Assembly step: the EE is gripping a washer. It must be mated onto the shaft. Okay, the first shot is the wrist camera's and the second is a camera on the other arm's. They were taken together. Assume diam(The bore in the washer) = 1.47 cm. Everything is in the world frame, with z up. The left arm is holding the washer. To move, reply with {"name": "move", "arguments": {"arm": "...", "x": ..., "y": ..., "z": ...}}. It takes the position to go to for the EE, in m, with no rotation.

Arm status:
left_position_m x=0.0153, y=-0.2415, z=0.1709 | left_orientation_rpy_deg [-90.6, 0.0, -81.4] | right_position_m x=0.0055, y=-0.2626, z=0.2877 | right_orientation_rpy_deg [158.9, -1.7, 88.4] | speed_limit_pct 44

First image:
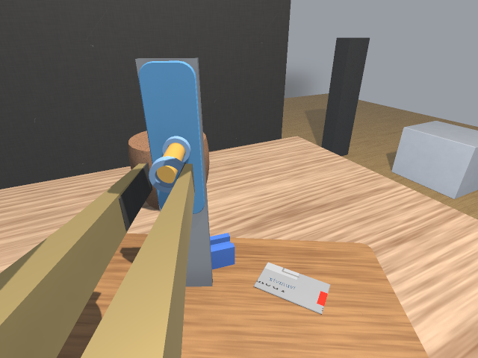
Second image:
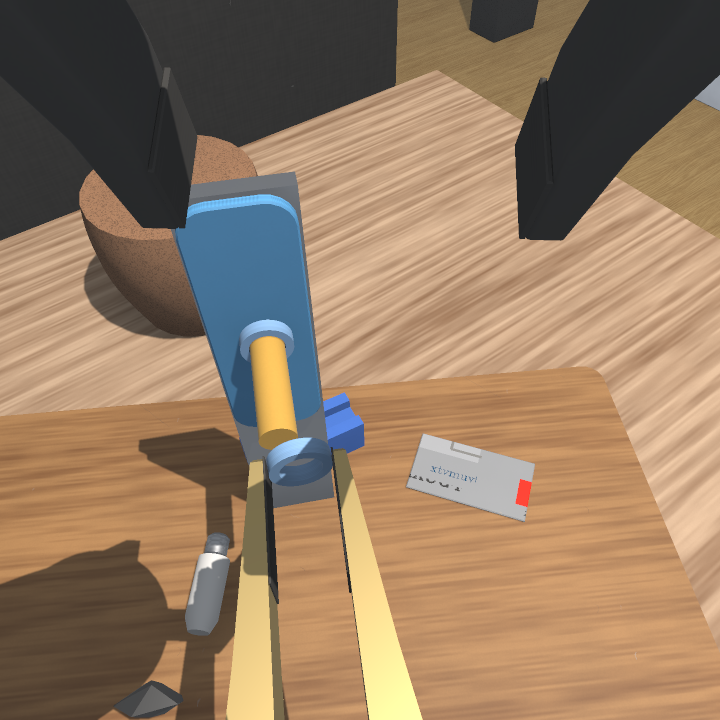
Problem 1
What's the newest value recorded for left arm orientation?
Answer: [-90.6, 0.0, -81.4]
